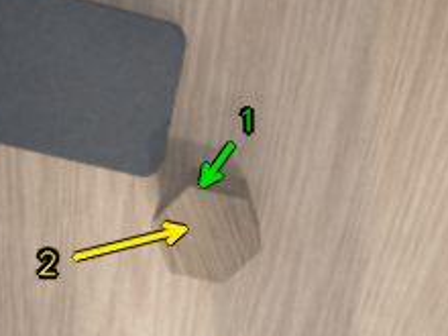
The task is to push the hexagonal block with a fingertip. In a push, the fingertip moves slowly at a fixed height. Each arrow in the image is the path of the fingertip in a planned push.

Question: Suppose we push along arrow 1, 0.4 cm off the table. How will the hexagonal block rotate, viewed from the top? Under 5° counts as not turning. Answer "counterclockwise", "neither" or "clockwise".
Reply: counterclockwise
